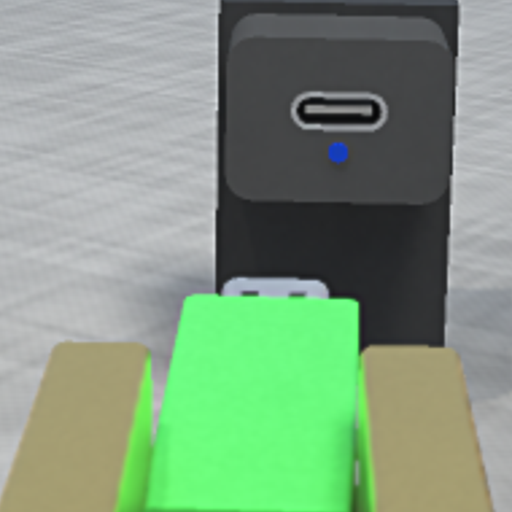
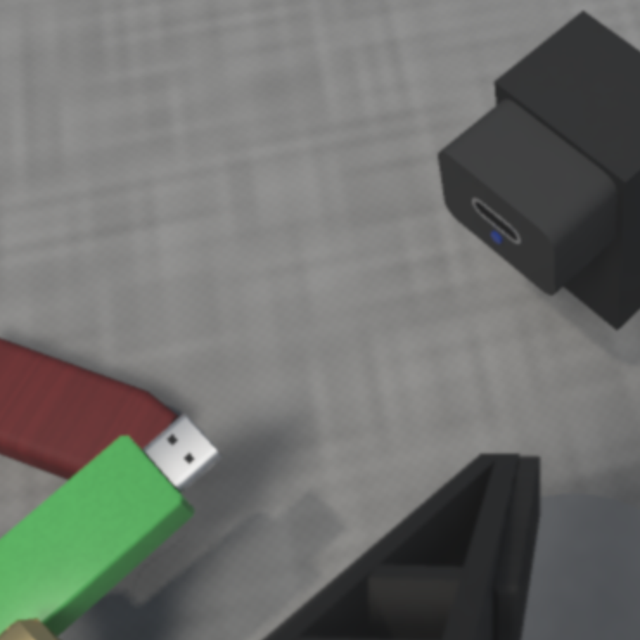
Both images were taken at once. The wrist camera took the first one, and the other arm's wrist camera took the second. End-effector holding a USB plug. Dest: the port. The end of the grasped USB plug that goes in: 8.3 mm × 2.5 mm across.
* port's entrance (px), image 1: (339, 111)
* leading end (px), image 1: (275, 292)
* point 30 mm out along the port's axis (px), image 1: (345, 190)
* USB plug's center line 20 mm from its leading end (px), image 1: (262, 409)
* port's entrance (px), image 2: (496, 220)
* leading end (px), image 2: (204, 434)
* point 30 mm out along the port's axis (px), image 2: (334, 359)
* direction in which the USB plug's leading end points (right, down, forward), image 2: [0.70, -0.64, 0.32]
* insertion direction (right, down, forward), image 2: [0.68, -0.61, 0.41]
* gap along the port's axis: 47.9 mm
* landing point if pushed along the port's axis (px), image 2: (469, 210)
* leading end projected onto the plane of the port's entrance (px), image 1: (281, 144)
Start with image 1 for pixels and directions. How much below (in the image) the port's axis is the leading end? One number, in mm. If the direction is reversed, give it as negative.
+3.4
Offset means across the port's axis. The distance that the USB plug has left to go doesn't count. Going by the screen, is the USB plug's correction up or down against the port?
The correction is up on the screen.
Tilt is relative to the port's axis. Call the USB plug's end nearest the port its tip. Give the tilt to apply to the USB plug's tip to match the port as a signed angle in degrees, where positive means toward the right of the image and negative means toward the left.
-2°
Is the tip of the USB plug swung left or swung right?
It's swung right.
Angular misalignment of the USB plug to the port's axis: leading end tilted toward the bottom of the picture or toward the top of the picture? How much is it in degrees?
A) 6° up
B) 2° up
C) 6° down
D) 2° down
A
